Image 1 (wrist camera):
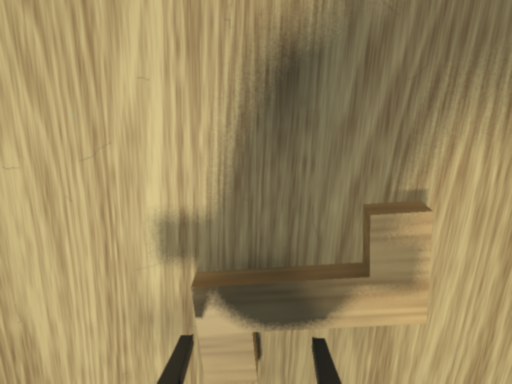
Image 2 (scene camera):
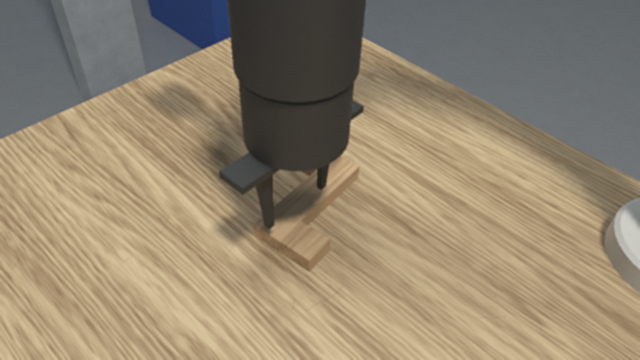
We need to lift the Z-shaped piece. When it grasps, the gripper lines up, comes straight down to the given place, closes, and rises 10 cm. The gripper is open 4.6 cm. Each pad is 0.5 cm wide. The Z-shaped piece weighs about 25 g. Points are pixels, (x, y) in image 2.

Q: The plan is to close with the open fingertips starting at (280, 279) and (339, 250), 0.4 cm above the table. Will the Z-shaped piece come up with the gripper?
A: No.
